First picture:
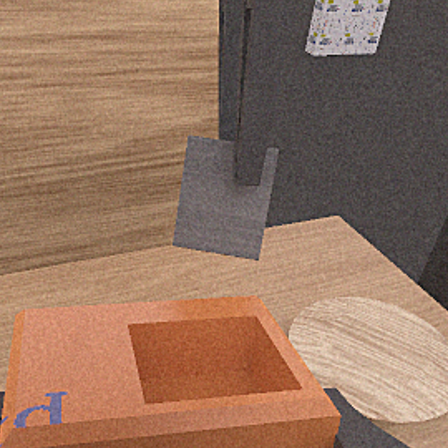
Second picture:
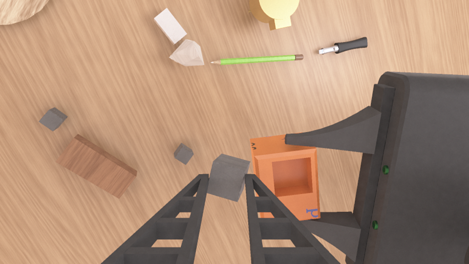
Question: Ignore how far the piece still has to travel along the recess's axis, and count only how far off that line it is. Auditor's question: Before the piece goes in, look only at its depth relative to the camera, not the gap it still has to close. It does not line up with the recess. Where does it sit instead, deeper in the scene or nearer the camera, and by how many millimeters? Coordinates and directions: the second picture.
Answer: Nearer the camera, 14.8 mm

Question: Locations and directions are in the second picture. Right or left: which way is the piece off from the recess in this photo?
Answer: It's off to the left.

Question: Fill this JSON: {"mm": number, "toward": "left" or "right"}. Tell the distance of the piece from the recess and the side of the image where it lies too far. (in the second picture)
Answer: {"mm": 31.7, "toward": "left"}

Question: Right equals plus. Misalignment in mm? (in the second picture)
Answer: -31.7 mm

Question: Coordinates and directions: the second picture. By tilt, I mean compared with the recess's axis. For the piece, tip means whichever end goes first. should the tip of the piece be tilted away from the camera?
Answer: no

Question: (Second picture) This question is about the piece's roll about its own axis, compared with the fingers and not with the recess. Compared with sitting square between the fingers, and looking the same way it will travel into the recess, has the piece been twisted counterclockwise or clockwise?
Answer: clockwise

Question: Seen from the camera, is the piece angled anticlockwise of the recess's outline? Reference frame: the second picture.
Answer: No

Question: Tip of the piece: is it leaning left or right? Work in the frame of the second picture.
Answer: Right.
